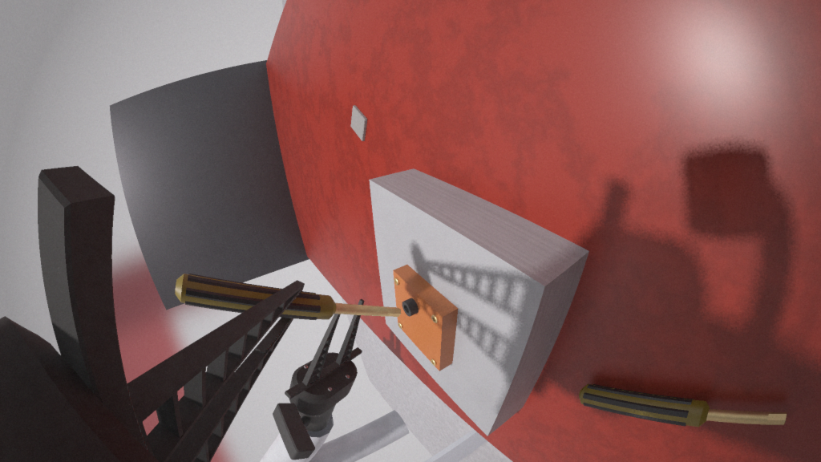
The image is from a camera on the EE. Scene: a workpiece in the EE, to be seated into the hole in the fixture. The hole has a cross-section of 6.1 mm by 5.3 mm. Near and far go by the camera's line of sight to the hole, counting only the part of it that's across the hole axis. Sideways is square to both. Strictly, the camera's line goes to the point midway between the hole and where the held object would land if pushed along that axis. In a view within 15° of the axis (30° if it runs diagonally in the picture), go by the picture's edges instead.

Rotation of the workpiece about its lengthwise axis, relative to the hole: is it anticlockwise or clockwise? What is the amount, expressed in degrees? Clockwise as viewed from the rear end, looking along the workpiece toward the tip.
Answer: Hard to tell from this view: probably between 29 deg clockwise and 20 deg anticlockwise. A closer look or another angle would help.
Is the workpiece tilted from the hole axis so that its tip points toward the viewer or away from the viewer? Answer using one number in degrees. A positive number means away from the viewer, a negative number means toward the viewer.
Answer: 23
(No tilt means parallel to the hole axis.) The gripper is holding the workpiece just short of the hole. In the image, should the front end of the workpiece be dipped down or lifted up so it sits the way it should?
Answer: up
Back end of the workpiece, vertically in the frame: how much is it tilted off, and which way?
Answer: 22°, up
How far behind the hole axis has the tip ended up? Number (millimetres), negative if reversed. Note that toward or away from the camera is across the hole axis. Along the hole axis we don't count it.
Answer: -9
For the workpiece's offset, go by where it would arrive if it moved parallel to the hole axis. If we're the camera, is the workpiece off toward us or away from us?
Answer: toward us
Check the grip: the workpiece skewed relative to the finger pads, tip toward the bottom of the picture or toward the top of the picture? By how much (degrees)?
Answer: 0 deg
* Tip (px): [398, 312]
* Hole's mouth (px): [406, 309]
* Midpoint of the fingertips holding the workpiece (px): [295, 299]
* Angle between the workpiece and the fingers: 55 deg
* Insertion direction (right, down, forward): [0.84, -0.30, 0.46]
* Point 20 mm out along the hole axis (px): [378, 322]
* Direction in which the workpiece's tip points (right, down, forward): [0.76, 0.20, 0.62]
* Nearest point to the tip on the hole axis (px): [394, 314]
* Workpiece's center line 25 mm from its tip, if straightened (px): [360, 329]
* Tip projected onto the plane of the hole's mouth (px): [411, 306]
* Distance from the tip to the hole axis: 9 mm
